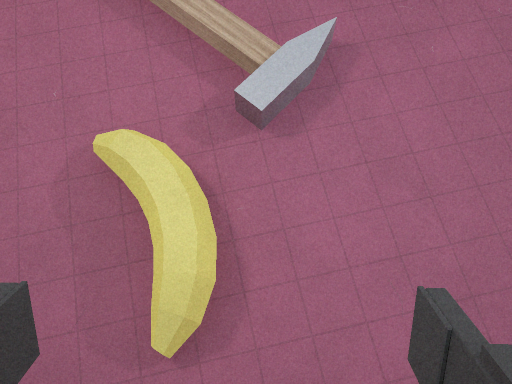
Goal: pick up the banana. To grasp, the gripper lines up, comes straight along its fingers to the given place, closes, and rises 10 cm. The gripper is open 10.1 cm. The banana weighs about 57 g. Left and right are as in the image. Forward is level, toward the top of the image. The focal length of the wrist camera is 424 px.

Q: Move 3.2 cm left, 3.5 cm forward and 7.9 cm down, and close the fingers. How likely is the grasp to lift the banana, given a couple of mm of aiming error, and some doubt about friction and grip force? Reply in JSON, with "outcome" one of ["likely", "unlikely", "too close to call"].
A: {"outcome": "likely"}

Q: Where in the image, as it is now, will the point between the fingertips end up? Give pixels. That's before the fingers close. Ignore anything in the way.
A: [169, 260]

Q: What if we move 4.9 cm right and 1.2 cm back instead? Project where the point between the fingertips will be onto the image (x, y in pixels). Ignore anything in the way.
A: [414, 371]

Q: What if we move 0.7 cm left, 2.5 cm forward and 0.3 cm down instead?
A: [201, 236]
